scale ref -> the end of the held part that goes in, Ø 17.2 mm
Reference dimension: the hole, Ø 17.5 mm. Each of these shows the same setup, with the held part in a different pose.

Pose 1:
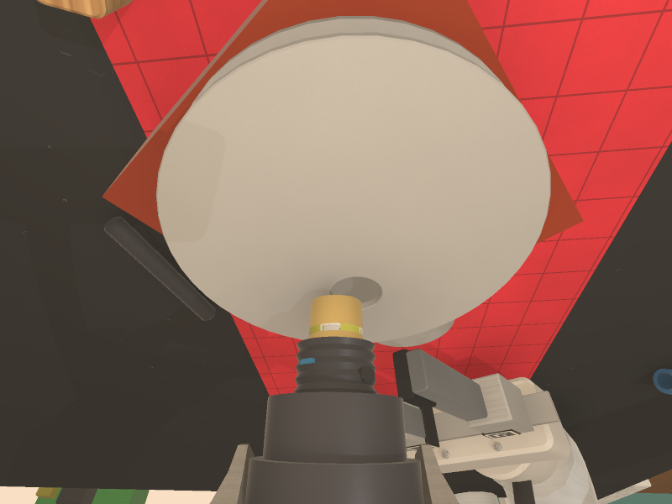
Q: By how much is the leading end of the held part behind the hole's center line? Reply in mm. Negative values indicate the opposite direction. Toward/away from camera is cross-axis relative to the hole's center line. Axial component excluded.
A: -0.6
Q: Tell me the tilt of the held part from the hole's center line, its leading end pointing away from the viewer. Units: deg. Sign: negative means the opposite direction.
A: -19.1
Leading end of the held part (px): (336, 303)
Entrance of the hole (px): (356, 294)
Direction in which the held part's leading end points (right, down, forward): [0.01, -0.89, 0.45]

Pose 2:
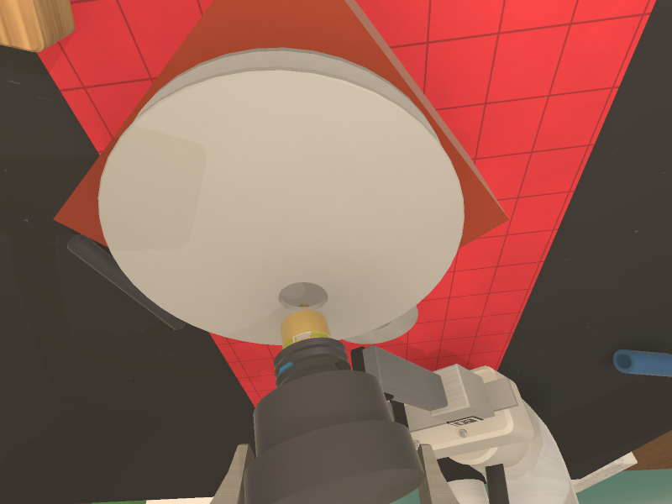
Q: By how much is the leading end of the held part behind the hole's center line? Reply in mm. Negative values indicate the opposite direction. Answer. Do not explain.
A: 6.0
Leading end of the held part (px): (303, 324)
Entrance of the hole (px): (303, 298)
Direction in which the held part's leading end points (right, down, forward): [-0.22, -0.68, 0.70]

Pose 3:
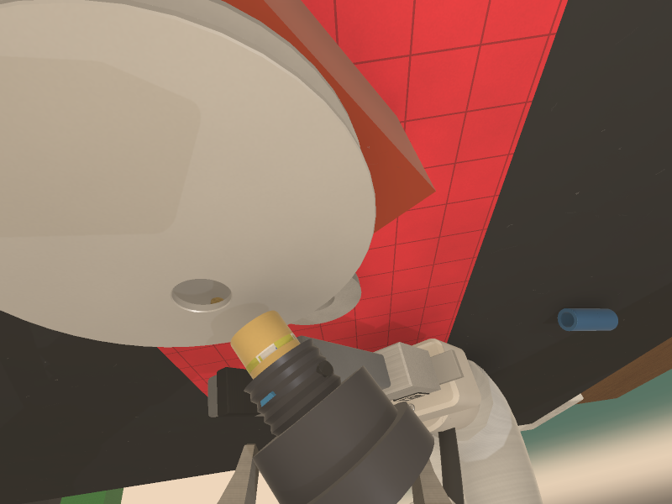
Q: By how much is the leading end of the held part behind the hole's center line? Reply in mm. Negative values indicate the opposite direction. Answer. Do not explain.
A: 3.4
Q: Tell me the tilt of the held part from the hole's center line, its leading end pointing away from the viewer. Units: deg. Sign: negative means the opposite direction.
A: -11.3
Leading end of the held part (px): (253, 326)
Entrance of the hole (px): (202, 296)
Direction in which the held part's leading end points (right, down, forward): [-0.61, -0.75, 0.27]

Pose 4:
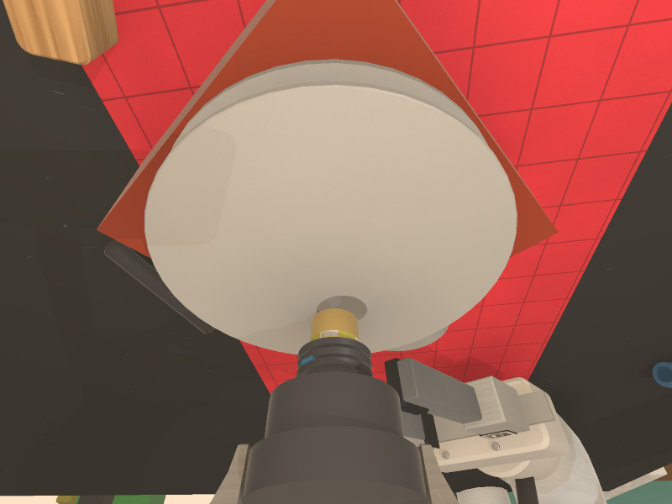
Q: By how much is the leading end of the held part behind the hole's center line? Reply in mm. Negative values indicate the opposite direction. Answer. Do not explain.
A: 4.9
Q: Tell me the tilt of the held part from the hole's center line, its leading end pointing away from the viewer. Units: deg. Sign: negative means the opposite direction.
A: 0.3
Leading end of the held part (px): (334, 321)
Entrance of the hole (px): (341, 311)
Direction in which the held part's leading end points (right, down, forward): [0.00, -0.69, 0.72]

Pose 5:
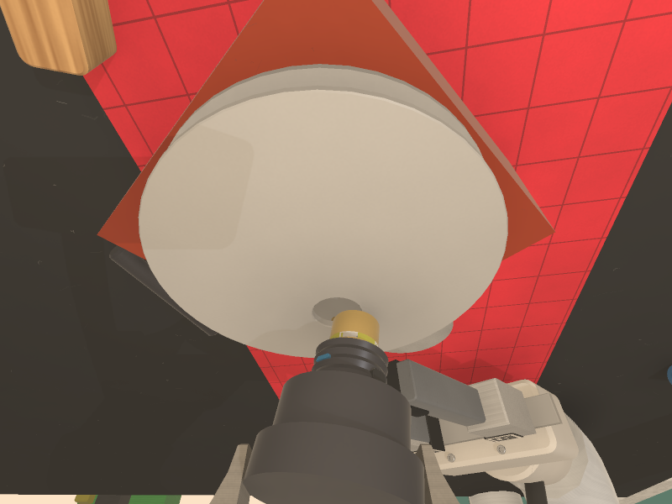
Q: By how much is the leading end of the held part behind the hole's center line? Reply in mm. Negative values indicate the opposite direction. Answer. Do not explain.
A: 4.7
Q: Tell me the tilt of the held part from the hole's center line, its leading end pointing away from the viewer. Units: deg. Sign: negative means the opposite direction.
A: 1.0
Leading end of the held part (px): (356, 323)
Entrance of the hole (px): (336, 313)
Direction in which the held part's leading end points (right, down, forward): [0.16, -0.68, 0.72]

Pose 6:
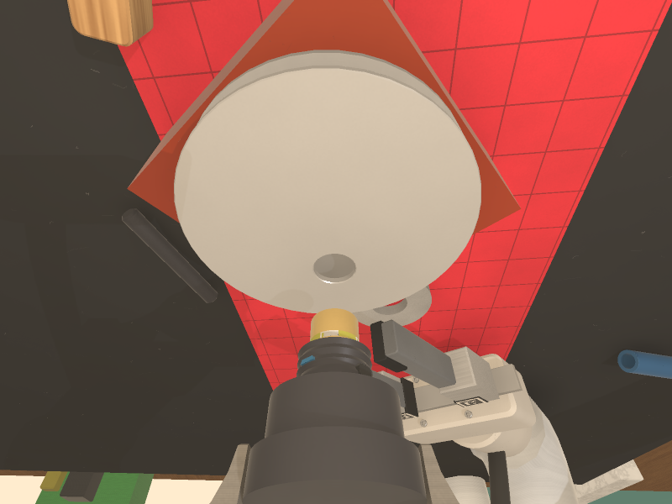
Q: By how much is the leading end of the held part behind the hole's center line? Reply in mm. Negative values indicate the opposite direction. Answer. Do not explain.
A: 0.0
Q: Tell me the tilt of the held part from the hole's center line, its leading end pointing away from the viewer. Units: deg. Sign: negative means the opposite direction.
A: 0.0
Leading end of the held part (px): (334, 321)
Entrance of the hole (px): (334, 269)
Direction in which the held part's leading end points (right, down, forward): [0.00, -0.69, 0.72]

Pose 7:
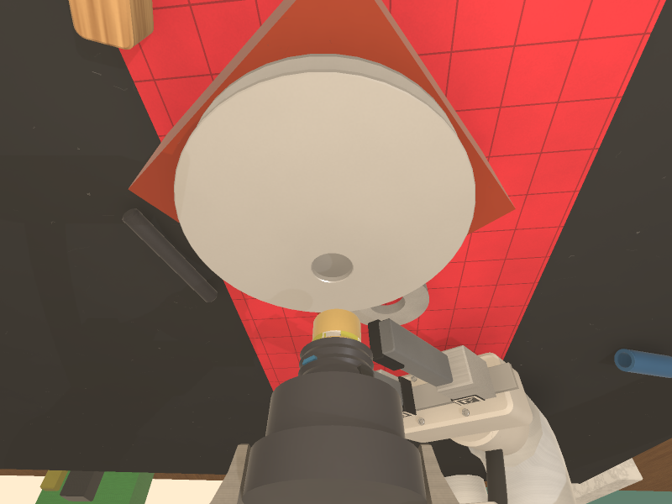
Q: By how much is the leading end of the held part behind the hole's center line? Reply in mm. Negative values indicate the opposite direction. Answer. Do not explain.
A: -1.2
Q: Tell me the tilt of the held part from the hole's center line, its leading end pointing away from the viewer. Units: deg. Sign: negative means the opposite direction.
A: 0.5
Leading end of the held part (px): (337, 322)
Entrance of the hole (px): (332, 268)
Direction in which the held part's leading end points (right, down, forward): [0.02, -0.69, 0.73]

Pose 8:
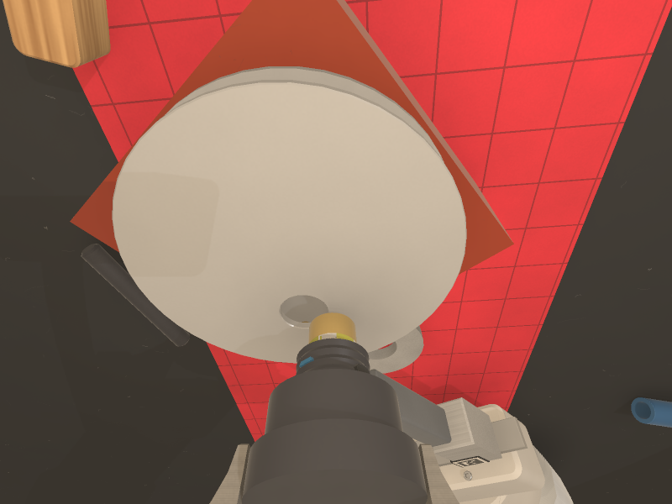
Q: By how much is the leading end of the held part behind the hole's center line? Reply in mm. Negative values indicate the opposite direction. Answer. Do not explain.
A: 5.3
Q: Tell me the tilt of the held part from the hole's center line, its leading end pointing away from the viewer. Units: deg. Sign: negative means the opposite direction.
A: -1.2
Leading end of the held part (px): (332, 327)
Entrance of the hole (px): (304, 312)
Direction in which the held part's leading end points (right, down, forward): [-0.02, -0.64, 0.77]
